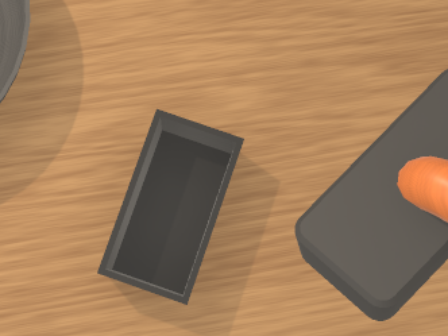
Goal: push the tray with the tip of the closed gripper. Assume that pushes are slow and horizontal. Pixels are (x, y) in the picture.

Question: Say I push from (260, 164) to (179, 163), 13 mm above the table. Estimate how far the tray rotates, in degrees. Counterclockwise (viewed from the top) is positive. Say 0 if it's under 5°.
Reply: 30
